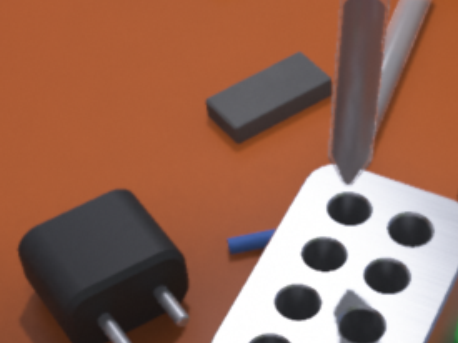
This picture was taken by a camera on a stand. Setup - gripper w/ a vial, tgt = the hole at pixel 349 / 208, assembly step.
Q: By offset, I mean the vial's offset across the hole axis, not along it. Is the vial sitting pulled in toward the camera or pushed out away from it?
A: Pulled in toward the camera, 12.8 mm.

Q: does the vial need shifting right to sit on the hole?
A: yes

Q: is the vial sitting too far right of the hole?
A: no
